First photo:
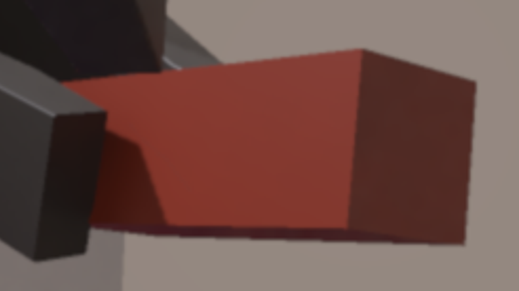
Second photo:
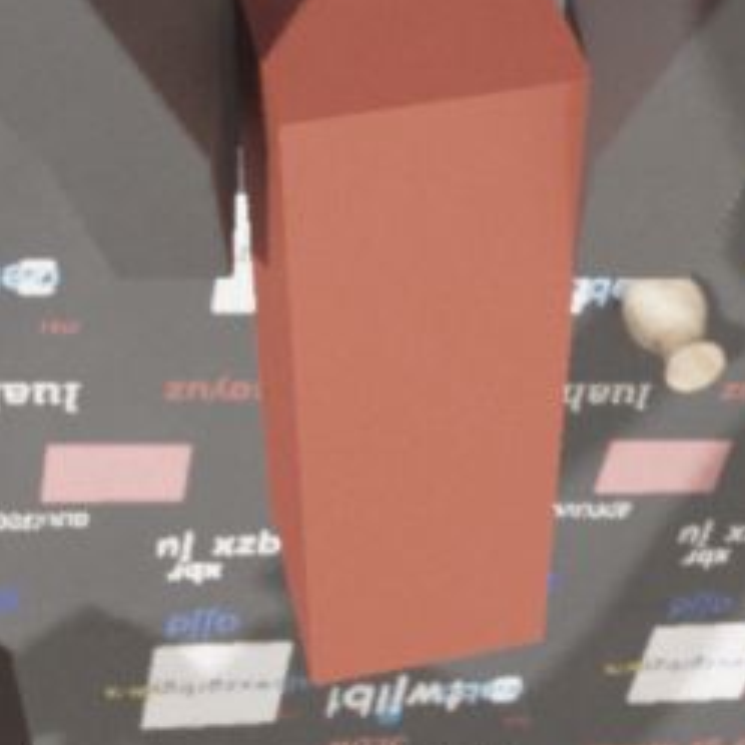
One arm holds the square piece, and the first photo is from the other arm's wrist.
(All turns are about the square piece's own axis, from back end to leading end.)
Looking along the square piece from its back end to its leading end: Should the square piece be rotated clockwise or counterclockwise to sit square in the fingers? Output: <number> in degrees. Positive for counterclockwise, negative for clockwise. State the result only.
-13.3
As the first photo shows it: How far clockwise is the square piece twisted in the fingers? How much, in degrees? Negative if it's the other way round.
13.3
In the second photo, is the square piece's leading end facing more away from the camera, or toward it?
away
